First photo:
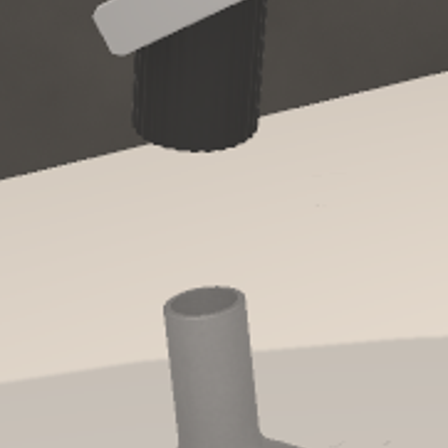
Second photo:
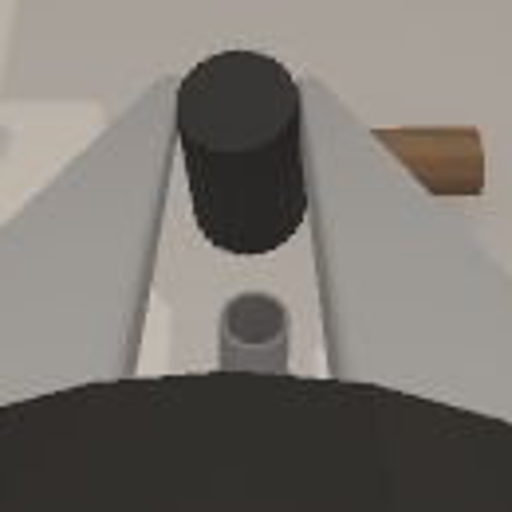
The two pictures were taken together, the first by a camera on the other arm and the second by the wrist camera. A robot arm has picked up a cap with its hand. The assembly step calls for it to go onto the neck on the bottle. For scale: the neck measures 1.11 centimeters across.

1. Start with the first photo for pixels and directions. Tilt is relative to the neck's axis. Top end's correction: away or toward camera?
away
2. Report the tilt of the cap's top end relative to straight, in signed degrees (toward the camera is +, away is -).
+12°
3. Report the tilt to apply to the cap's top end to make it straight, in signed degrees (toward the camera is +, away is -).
-12°
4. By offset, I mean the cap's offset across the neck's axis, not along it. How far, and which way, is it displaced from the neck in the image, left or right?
1.4 mm right
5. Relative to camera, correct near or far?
Far
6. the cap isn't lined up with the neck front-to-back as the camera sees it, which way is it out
forward, toward the camera
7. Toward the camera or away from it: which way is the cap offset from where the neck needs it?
Toward
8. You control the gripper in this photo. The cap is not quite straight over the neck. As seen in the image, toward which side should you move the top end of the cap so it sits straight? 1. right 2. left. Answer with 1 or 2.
2
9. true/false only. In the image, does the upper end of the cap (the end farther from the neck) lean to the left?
false
